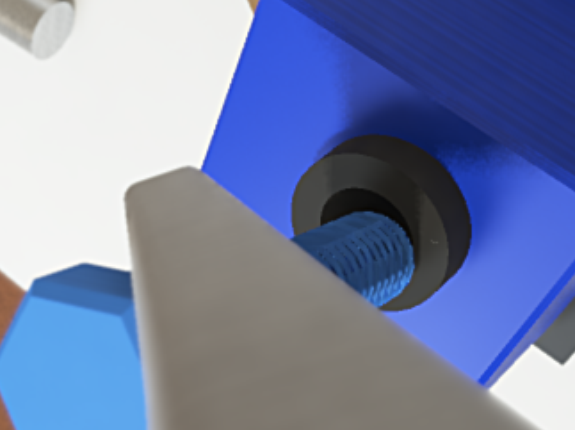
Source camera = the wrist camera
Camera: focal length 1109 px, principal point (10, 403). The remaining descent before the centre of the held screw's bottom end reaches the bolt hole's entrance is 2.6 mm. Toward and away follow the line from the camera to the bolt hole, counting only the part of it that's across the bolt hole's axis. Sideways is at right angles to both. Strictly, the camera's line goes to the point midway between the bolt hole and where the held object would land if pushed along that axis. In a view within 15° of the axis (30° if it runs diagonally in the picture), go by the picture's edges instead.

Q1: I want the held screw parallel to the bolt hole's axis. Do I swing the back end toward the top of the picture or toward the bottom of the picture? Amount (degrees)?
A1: down, 7°
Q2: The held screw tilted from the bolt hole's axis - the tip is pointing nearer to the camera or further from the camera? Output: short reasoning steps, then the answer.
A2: If it were straight, the held screw would be seen about 44° from end-on
It's seen about 26° from end-on
Its back end leans 44 - 26 = 18° nearer to the camera, so its tip points further from the camera
Answer: further
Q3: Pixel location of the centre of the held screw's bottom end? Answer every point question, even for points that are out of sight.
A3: (368, 257)
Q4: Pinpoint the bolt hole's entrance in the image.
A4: (365, 235)
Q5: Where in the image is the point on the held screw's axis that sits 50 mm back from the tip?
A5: (208, 333)
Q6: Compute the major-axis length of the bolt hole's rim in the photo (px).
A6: 104 px
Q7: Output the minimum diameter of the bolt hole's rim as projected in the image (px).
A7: 79 px
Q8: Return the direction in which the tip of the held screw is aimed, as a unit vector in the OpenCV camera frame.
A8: [0.65, -0.29, 0.70]
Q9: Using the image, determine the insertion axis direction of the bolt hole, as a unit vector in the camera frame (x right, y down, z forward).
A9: [0.70, -0.54, 0.46]
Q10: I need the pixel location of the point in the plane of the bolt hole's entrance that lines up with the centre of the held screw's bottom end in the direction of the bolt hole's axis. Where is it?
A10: (377, 250)
